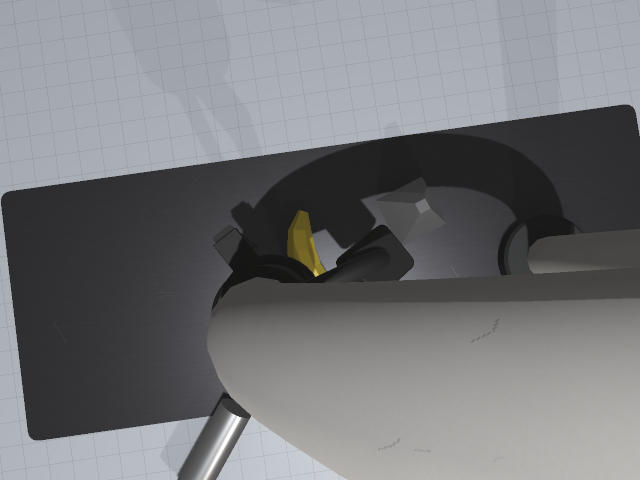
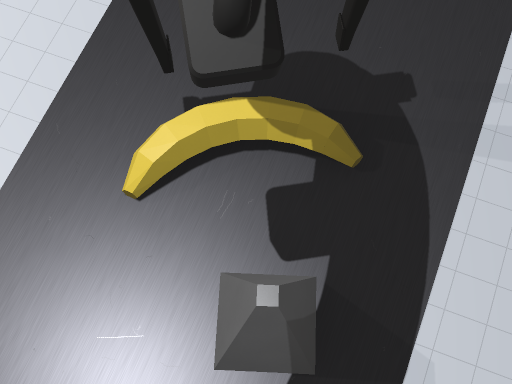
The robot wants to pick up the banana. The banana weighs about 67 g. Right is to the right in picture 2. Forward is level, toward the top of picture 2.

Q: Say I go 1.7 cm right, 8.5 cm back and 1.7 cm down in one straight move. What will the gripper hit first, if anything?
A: Nothing
